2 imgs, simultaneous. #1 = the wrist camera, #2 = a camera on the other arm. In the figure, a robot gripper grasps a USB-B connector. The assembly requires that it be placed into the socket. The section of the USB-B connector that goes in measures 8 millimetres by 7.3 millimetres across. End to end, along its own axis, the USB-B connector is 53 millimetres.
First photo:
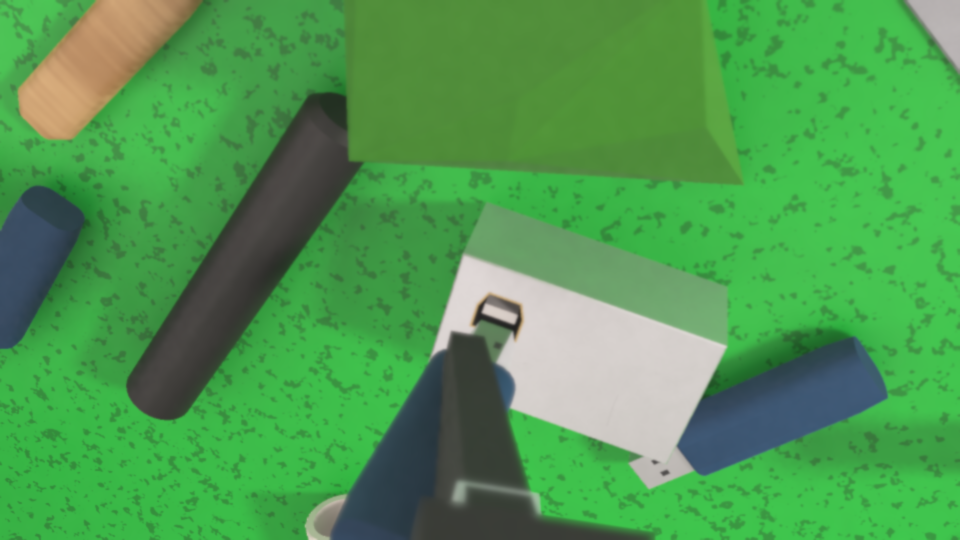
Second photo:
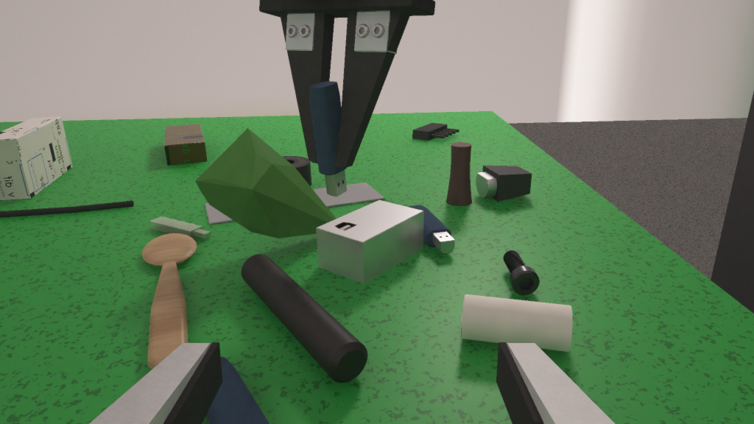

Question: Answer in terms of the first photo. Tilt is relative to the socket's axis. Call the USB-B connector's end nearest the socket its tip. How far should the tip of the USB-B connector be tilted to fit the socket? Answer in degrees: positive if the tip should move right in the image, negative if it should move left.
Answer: -5°

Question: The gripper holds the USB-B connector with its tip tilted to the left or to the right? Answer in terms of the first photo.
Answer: The tip is tilted to the right.
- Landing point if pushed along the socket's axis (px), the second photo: (337, 223)

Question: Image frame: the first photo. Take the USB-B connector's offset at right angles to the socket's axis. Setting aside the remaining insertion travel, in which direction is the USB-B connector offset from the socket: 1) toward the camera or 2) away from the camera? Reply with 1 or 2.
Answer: 1
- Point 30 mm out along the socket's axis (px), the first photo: (464, 413)
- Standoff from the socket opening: 16.1 mm
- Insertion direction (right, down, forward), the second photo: [0.02, 0.94, 0.35]
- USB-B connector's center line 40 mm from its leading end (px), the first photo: (412, 490)

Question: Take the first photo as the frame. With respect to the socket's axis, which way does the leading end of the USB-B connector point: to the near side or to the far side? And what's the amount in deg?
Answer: 0°
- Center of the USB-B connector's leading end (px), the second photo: (336, 193)
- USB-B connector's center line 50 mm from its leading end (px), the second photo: (324, 91)
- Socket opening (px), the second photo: (345, 225)
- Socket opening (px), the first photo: (499, 316)
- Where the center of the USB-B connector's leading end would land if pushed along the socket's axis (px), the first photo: (509, 294)

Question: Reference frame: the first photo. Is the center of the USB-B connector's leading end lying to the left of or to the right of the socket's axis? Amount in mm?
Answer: Right, 0.4 mm
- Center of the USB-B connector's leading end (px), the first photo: (492, 342)
